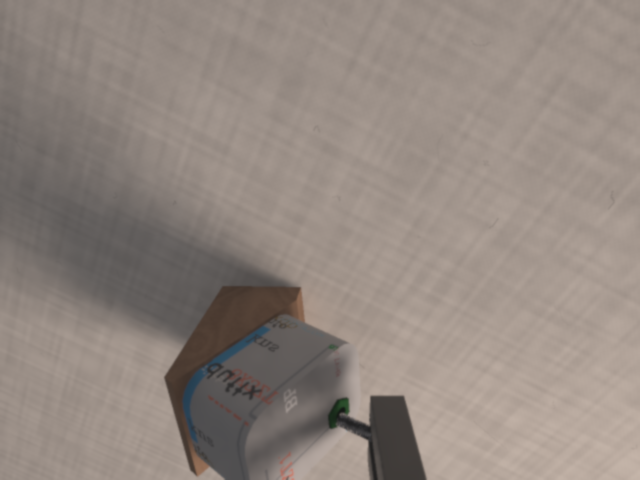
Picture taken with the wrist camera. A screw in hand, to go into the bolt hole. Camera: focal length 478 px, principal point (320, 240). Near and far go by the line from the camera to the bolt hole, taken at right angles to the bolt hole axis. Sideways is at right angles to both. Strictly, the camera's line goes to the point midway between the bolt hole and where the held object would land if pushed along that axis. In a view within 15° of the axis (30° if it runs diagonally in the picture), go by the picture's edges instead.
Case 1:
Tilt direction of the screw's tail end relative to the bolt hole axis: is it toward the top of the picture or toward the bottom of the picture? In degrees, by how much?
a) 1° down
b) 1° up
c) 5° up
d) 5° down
c

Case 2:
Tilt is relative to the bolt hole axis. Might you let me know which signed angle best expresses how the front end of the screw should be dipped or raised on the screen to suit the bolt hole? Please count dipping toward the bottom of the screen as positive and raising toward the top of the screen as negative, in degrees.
-5°

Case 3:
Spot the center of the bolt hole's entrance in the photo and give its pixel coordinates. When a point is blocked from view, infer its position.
(340, 414)

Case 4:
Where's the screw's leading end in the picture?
(340, 419)

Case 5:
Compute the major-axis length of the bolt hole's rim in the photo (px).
16 px

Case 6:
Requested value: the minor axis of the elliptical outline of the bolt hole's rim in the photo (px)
7 px

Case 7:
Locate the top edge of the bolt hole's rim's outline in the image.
(344, 406)

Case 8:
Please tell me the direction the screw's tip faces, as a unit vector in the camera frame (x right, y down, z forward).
[-0.78, -0.14, 0.61]

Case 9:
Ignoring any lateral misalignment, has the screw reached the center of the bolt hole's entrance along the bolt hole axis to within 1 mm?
Yes

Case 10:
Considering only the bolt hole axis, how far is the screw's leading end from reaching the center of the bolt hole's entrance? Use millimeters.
0 mm

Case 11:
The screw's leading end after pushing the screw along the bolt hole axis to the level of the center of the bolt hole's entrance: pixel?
(339, 419)
